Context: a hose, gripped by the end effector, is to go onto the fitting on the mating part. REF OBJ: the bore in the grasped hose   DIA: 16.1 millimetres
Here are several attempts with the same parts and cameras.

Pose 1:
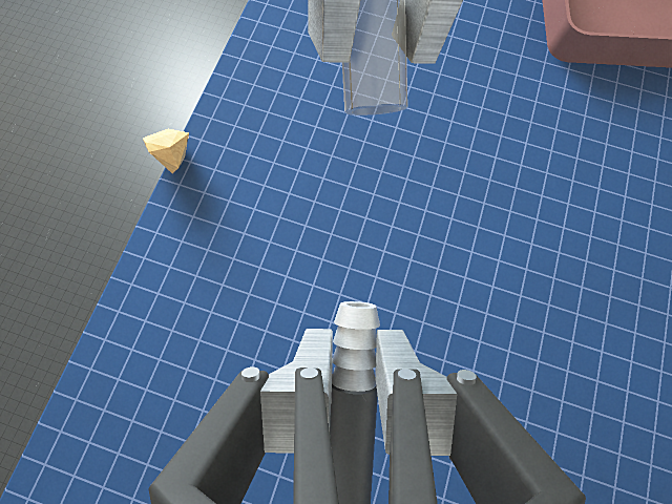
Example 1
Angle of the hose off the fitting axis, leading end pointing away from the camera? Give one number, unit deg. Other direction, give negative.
+9
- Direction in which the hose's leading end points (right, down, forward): [0.07, 0.98, 0.21]

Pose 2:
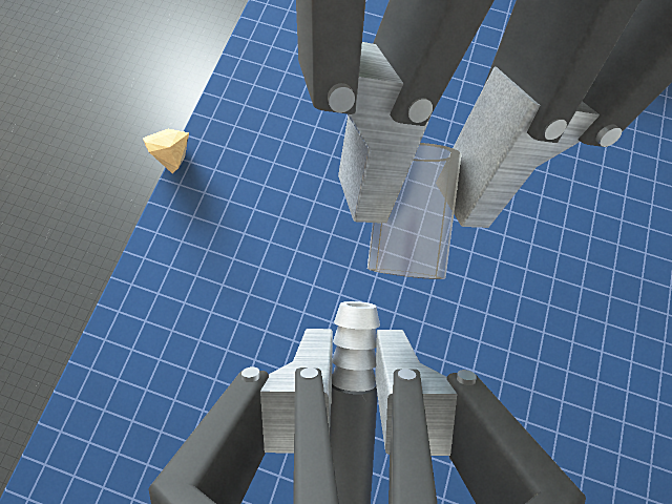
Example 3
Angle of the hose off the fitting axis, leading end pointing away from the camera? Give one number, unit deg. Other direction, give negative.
-1
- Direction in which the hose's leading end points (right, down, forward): [-0.11, 0.99, 0.05]

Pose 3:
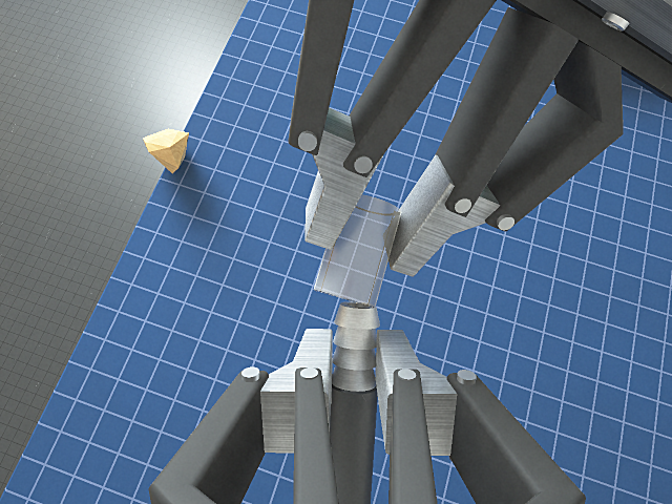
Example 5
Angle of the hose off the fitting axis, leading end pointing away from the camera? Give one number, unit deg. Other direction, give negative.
-10
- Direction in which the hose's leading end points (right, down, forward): [-0.28, 0.95, -0.10]

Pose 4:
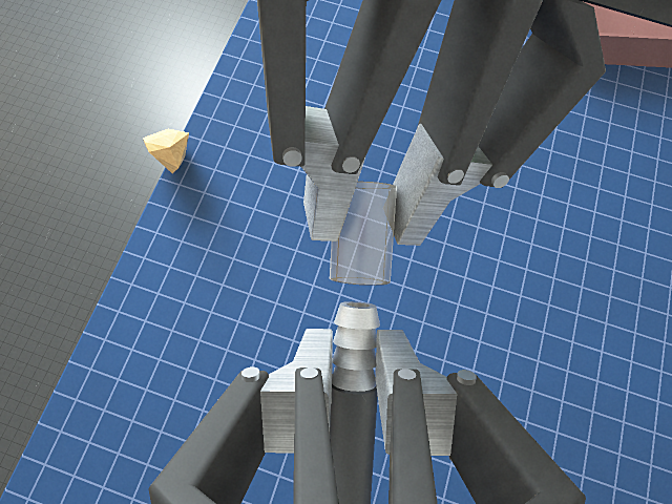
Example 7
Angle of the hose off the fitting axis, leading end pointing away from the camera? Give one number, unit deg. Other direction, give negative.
0
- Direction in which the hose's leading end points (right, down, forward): [-0.06, 1.00, 0.06]

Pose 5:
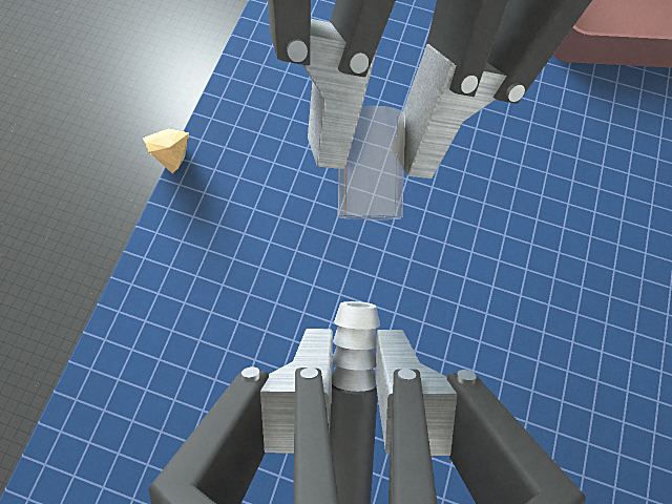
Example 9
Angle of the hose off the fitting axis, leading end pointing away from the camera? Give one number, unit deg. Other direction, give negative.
-1
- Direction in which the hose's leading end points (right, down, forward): [-0.02, 1.00, 0.04]

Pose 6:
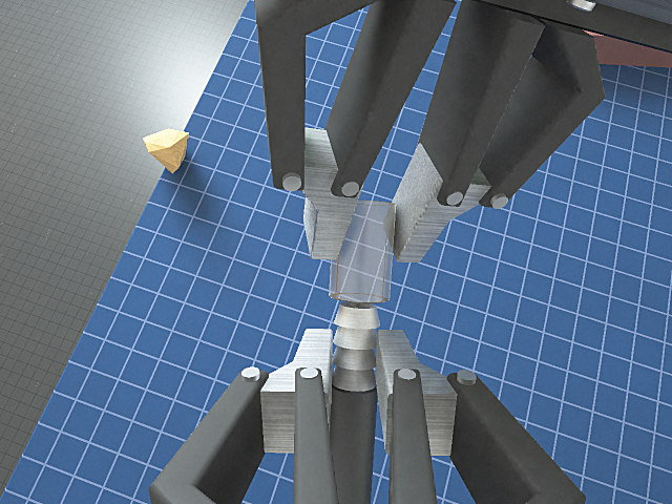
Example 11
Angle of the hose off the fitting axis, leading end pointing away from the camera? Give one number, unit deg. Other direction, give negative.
0
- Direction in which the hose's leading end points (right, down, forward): [-0.06, 1.00, 0.06]

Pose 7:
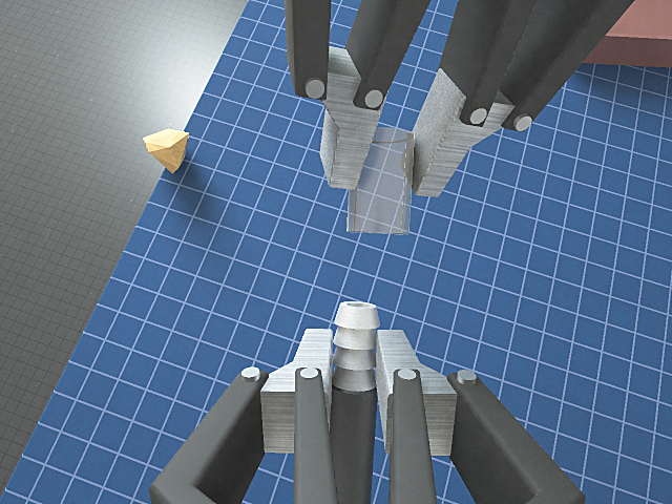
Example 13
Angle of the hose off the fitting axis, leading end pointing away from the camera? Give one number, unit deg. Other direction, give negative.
0
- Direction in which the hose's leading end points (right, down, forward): [-0.05, 1.00, 0.05]

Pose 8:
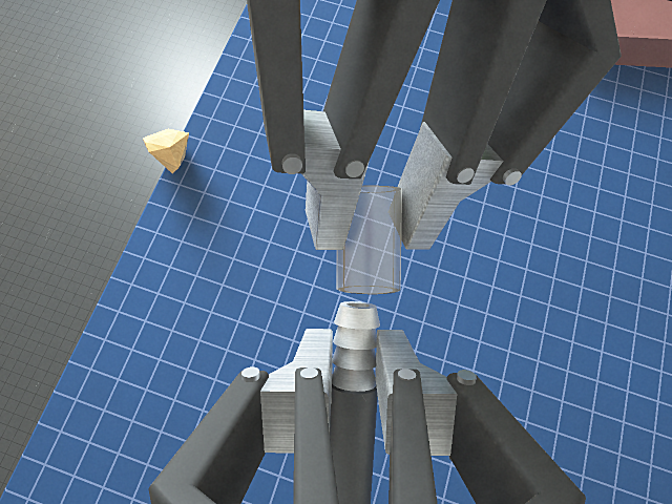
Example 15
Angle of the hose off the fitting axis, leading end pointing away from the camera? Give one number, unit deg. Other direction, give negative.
0
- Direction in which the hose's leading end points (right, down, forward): [-0.01, 1.00, 0.05]
